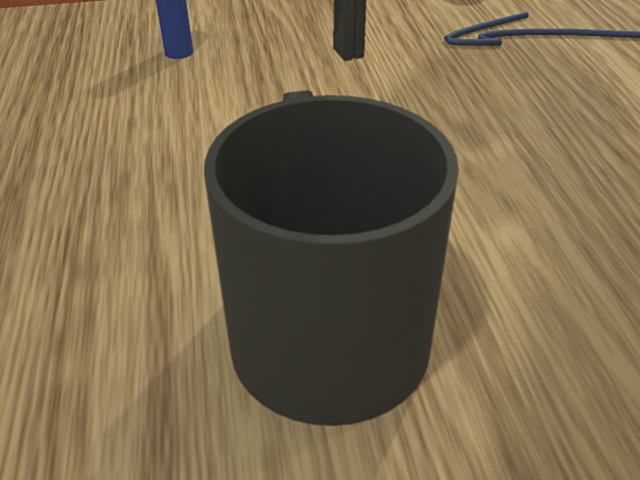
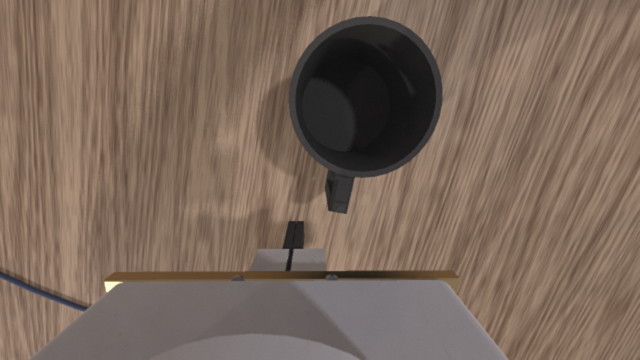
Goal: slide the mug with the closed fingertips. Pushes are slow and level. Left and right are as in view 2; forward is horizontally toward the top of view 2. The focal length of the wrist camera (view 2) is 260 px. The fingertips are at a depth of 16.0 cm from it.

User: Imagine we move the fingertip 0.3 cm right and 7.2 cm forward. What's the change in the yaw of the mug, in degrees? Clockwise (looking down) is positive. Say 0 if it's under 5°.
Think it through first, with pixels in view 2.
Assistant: The push goes from (296, 229) to (298, 109).
In view 2, it goes mostly up.
The center of mass is at (350, 114). Projected to the push's height, it's at (361, 114).
The push's line passes left of the center of mass.
Pushing up, left of the center of mass, turns it clockwise.
Answer: 19
